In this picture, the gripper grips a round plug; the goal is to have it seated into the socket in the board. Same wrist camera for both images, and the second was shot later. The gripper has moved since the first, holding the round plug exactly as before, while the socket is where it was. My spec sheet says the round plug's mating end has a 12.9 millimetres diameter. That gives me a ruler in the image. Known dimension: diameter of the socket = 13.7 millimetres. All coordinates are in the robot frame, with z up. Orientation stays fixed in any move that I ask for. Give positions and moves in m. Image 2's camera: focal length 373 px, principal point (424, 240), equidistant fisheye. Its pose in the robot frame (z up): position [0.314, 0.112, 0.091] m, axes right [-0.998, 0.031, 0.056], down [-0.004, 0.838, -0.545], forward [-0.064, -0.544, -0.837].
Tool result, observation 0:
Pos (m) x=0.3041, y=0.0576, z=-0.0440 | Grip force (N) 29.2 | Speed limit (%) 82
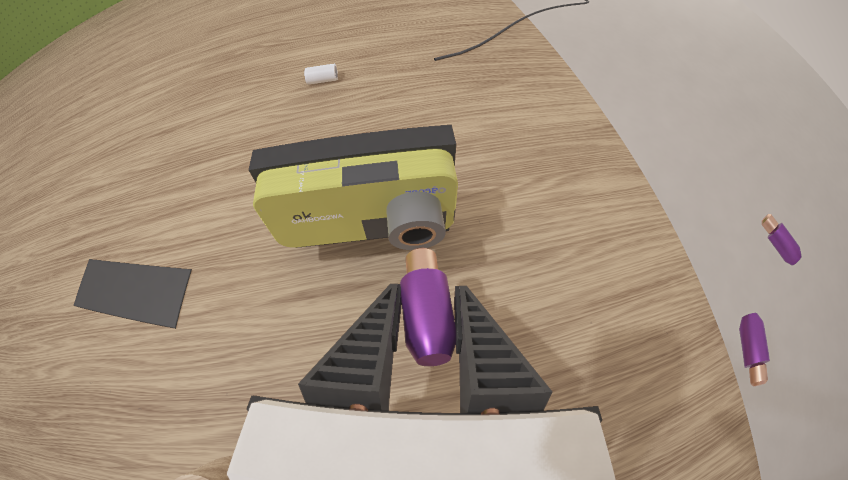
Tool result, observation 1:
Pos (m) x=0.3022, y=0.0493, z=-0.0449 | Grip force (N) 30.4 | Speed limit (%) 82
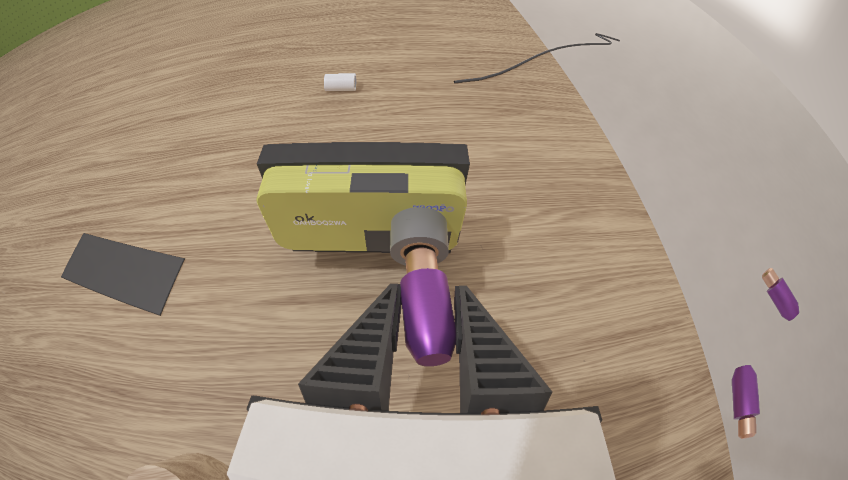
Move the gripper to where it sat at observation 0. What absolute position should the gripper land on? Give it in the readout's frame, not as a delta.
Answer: x=0.3041, y=0.0576, z=-0.0440
